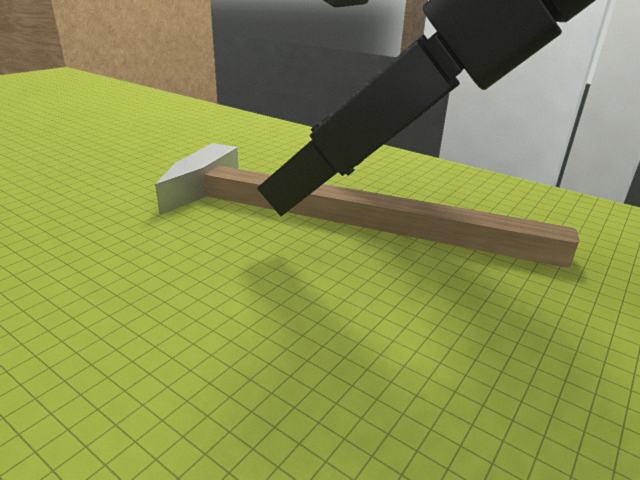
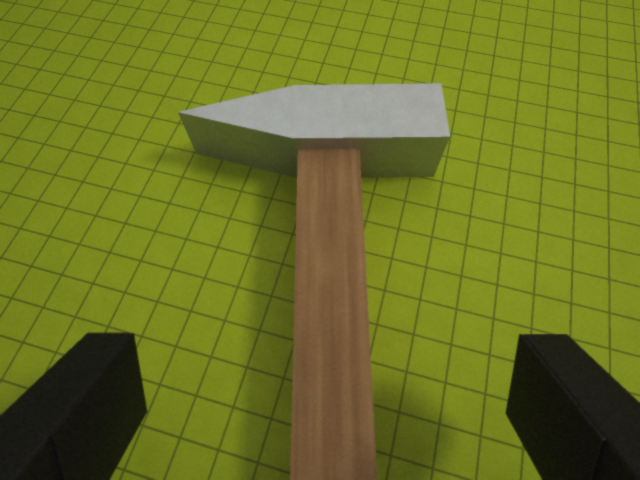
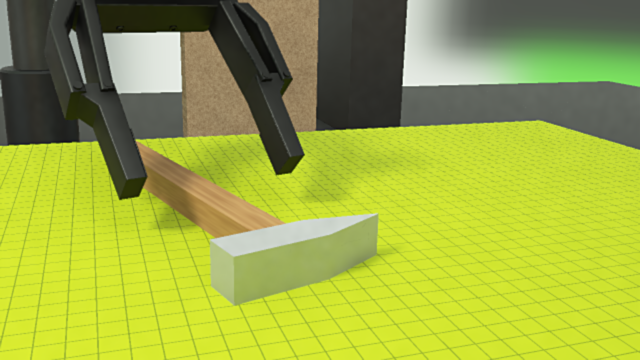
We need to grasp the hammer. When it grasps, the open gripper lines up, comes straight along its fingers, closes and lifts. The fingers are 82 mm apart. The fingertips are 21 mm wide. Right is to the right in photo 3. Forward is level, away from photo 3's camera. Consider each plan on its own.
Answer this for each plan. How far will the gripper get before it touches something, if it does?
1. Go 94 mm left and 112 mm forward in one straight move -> All the way
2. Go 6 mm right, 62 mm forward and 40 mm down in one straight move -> About 37 mm
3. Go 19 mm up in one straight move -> All the way
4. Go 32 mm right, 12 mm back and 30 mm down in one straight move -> About 31 mm
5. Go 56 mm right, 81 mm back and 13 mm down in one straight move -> About 76 mm
